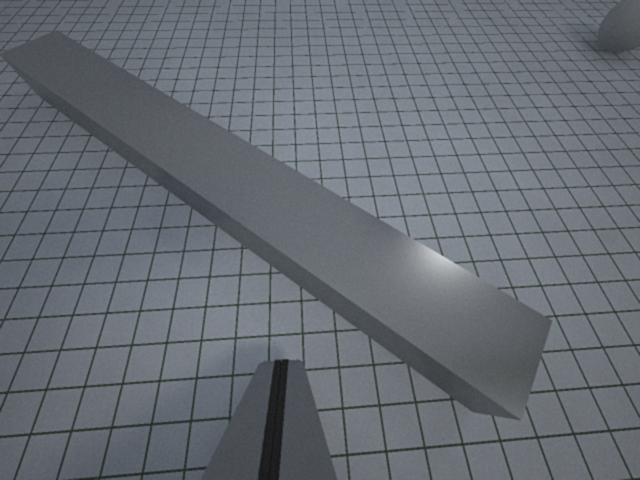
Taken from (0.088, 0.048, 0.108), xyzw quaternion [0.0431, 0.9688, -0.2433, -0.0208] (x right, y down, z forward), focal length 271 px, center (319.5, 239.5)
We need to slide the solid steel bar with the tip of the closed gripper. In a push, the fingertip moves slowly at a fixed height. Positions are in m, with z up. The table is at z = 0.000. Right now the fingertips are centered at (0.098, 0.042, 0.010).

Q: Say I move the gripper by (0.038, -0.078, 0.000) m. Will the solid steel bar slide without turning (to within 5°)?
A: Yes.
